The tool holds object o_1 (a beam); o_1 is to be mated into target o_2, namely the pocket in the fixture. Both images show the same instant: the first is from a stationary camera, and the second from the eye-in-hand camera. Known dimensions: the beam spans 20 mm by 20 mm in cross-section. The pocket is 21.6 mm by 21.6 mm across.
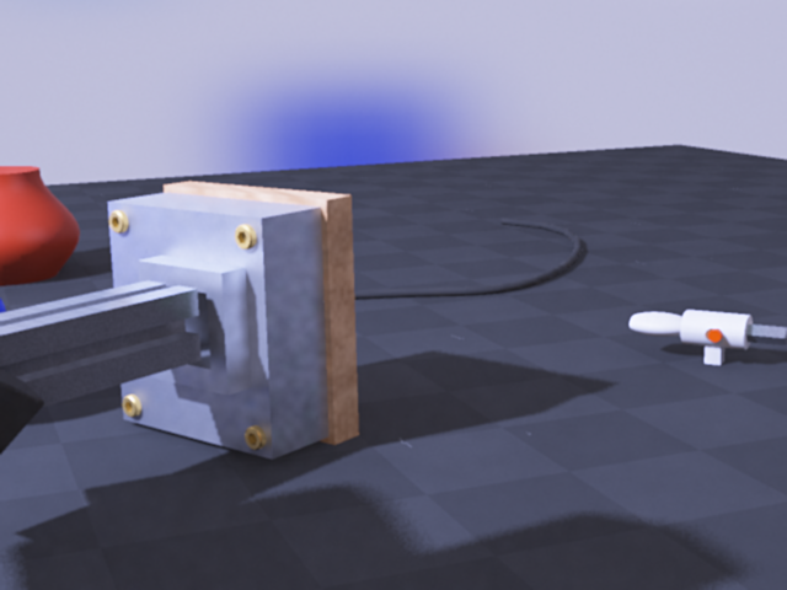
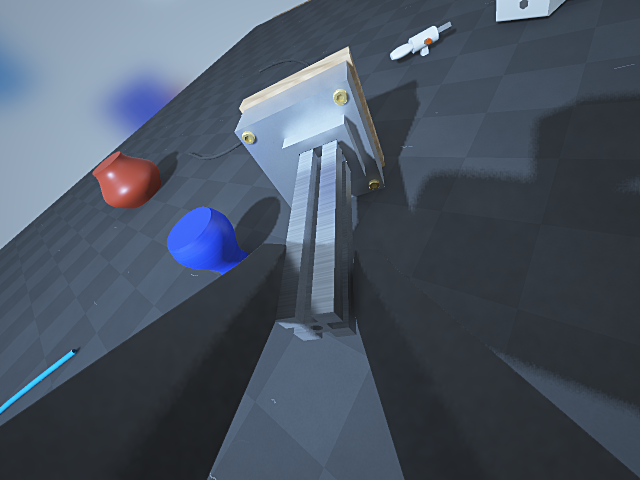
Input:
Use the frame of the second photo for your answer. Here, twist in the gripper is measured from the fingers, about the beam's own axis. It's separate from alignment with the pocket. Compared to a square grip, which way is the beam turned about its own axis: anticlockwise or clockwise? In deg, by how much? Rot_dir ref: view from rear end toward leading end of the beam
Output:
27° anticlockwise

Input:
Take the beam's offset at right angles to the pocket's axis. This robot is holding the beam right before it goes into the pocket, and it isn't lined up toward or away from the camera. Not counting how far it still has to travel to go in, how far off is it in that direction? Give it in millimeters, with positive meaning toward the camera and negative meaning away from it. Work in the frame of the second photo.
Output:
+3.2 mm

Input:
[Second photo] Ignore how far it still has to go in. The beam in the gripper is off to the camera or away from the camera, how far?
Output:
To the camera, 3.2 mm.

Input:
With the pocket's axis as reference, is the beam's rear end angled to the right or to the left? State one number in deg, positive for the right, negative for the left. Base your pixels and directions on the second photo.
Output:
0

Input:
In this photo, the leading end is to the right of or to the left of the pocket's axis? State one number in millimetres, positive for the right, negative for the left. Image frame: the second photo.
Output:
0.1

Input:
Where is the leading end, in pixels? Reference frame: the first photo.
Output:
(174, 320)

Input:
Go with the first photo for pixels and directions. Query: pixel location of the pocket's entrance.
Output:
(182, 326)

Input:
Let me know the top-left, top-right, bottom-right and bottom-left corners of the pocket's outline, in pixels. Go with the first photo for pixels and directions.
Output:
(153, 284), (206, 293), (210, 369), (158, 358)

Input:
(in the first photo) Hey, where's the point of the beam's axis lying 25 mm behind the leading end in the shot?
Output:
(101, 338)

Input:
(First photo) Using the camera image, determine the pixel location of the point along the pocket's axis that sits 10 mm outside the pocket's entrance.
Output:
(154, 333)

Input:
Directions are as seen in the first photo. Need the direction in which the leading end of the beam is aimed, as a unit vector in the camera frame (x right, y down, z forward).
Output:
[0.62, -0.18, 0.76]

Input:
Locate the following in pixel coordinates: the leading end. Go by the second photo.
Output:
(325, 162)

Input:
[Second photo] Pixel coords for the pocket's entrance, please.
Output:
(325, 163)

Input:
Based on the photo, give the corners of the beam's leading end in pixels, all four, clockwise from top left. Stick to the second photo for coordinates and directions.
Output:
(300, 153), (336, 139), (350, 171), (316, 182)

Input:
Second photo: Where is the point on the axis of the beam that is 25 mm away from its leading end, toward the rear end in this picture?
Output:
(324, 195)

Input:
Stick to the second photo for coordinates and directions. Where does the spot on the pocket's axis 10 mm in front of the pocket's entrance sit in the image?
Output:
(325, 175)

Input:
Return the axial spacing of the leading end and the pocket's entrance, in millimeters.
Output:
4.0

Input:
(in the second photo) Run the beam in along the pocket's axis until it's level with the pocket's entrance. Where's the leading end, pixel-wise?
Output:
(326, 158)

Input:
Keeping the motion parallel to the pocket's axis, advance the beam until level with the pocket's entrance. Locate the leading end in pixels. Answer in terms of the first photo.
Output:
(185, 317)

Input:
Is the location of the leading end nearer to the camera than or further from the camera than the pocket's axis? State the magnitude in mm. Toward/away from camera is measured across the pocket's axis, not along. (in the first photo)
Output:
2.3 mm nearer

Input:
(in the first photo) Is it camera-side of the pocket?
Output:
Yes.
